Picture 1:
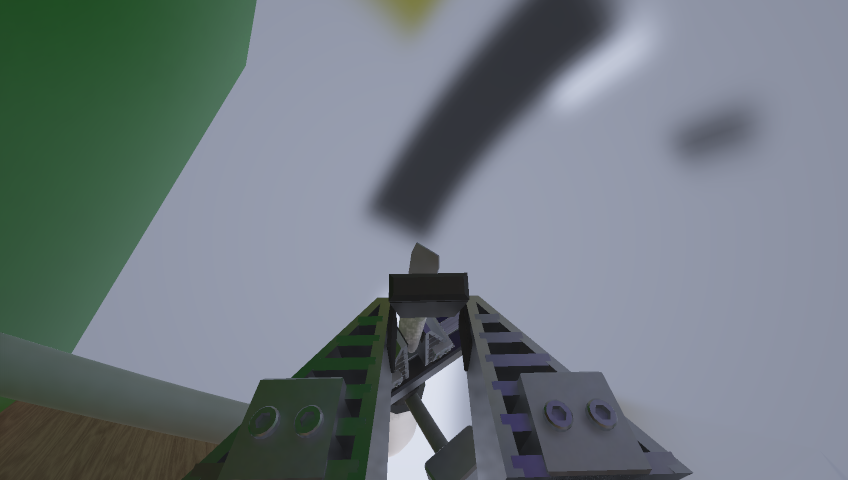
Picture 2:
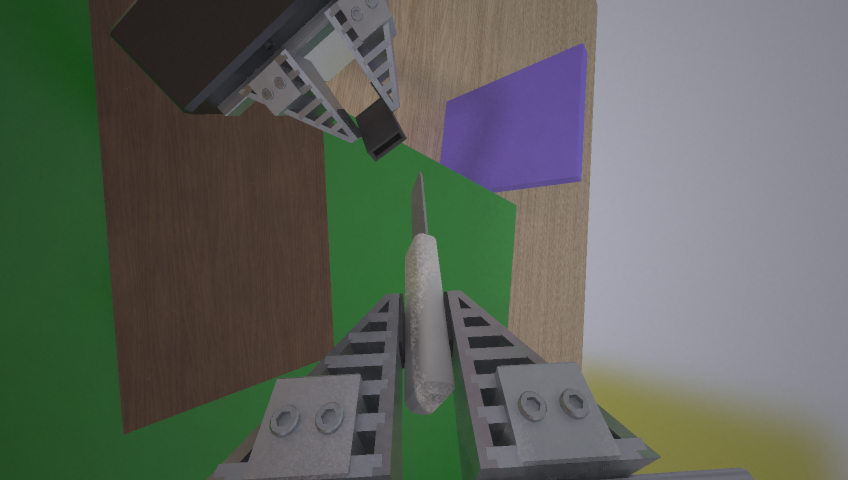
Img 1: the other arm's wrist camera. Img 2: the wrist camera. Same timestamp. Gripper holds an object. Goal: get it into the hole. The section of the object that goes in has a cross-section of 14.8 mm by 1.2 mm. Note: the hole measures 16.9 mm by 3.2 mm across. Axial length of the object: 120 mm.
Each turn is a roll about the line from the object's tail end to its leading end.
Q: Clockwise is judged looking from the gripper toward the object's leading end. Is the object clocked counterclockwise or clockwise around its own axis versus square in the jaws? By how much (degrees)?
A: 23 degrees clockwise

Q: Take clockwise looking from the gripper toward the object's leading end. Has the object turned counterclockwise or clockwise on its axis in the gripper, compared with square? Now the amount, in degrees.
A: 23 degrees clockwise

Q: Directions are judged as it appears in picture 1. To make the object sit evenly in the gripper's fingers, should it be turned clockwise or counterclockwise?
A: Clockwise

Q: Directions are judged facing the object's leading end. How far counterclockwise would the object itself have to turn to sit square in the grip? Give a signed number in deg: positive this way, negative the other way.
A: -23
